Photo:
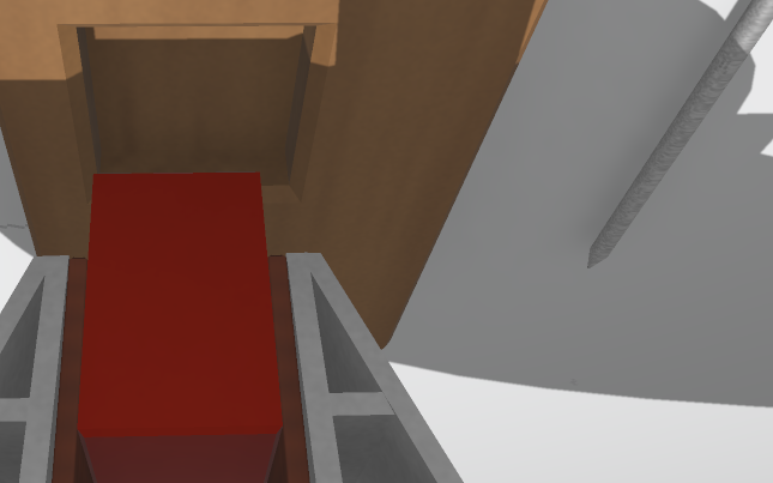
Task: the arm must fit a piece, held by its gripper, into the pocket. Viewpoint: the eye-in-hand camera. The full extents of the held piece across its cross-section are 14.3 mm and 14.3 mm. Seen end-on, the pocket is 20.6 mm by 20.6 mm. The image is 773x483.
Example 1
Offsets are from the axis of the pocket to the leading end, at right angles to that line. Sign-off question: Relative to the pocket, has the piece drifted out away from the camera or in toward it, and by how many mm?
Out away from the camera, 3.6 mm

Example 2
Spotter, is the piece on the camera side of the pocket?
No

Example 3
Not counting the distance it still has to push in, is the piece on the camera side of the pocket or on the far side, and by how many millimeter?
On the far side, 3.6 mm.

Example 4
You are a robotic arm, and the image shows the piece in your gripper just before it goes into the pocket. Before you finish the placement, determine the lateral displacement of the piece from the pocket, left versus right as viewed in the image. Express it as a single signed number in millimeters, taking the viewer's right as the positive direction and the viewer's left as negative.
-2.0 mm

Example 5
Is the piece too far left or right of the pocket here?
left

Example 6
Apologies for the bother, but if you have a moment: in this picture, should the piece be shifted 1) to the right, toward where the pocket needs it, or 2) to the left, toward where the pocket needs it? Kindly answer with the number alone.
1
